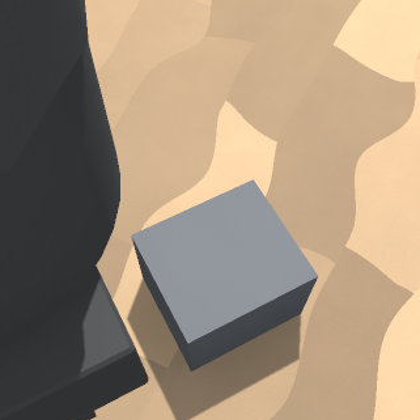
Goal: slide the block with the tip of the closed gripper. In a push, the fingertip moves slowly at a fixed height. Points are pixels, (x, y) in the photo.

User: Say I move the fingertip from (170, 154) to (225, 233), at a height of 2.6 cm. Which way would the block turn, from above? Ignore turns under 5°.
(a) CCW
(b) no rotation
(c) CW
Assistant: c

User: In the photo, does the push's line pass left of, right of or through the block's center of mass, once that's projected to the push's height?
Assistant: Right of it

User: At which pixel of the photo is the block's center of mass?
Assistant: (221, 277)

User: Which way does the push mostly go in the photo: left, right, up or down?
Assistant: down
